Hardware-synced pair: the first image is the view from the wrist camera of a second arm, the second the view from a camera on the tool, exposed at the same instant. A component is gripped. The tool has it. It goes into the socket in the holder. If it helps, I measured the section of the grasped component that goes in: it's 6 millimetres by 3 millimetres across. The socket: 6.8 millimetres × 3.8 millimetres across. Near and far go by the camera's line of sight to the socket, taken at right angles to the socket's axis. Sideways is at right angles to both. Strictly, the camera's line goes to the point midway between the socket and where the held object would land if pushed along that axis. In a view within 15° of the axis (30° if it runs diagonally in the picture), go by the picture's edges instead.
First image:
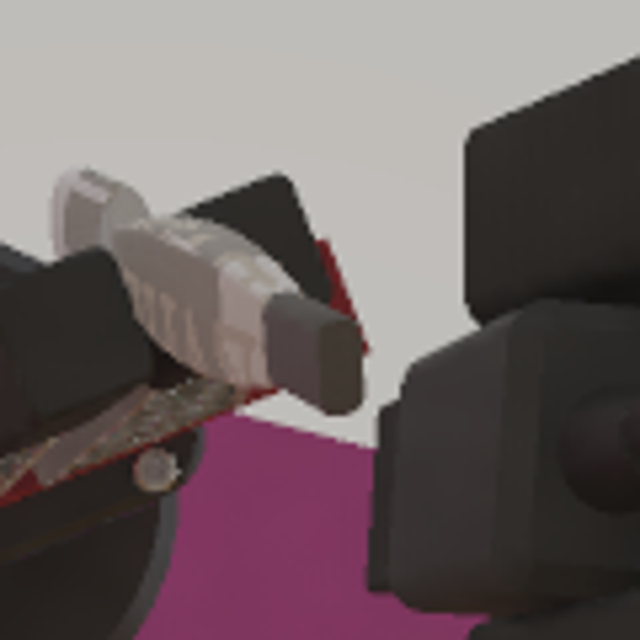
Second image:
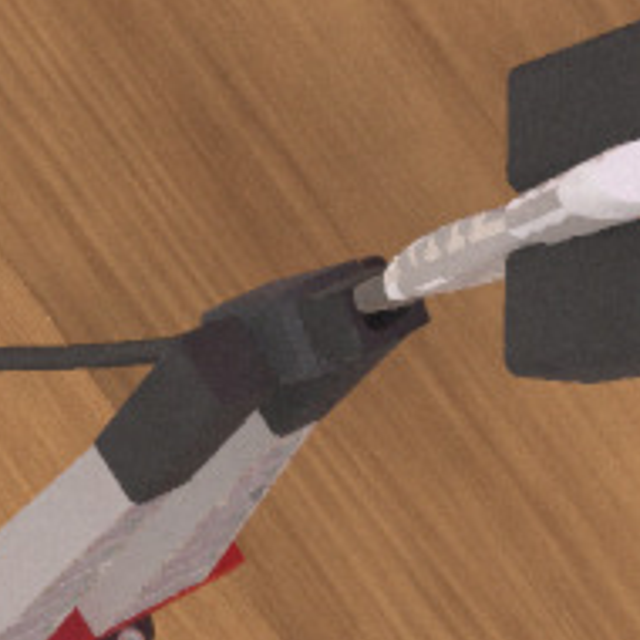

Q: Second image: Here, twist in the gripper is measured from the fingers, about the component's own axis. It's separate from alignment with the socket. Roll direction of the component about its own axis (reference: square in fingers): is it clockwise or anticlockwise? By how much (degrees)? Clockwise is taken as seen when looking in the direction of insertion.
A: anticlockwise, 12°
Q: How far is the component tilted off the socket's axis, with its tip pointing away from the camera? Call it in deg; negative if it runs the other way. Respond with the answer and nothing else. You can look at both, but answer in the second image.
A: +18
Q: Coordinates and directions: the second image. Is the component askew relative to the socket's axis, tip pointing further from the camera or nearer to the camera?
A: further
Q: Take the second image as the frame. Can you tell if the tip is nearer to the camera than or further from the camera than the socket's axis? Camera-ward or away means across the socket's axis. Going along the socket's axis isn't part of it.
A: nearer
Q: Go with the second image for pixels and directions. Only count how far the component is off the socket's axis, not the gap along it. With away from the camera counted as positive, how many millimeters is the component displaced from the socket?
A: -9 mm
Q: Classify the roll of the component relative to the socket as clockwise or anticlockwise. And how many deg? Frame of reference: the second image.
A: clockwise, 14°
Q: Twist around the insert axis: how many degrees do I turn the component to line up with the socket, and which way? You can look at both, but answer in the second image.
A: 14°, counterclockwise
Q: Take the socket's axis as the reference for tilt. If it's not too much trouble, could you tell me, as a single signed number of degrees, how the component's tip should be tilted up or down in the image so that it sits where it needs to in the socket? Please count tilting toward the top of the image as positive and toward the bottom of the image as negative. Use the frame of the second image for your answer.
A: +4°
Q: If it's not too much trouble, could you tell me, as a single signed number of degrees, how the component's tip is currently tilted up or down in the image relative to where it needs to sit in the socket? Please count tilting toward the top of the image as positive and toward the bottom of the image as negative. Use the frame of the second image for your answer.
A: -4°
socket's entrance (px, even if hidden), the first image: [434, 504]
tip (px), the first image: [341, 367]
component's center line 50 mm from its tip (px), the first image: [122, 253]
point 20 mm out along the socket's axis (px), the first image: [345, 531]
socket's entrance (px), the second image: [387, 306]
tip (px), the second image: [380, 295]
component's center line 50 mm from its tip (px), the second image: [577, 206]
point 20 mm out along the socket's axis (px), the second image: [501, 282]
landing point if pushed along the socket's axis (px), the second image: [316, 310]
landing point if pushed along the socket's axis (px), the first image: [395, 339]
